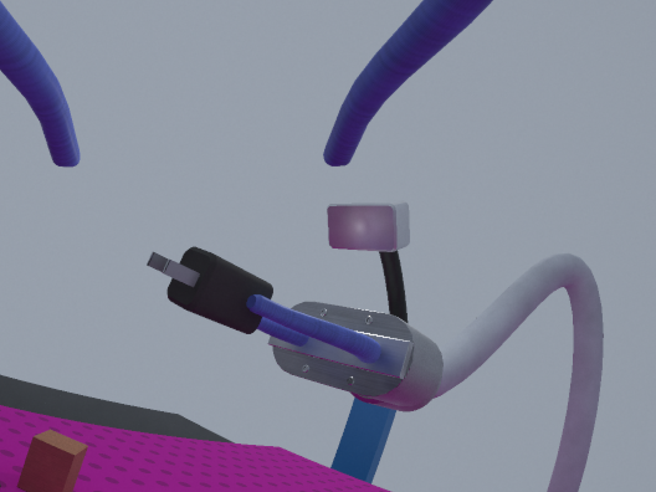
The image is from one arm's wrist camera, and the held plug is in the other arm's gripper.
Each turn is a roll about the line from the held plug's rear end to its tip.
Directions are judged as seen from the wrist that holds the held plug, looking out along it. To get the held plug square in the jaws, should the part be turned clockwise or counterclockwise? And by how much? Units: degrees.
9.3° clockwise
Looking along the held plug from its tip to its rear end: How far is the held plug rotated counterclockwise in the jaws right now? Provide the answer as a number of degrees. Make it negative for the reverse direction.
-9.3
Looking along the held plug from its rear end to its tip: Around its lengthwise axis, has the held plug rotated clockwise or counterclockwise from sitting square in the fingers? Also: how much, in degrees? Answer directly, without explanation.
9.3° counterclockwise
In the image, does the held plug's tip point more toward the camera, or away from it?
Toward
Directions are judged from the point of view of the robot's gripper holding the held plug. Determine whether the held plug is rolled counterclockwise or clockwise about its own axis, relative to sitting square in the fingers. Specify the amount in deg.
9.3° counterclockwise
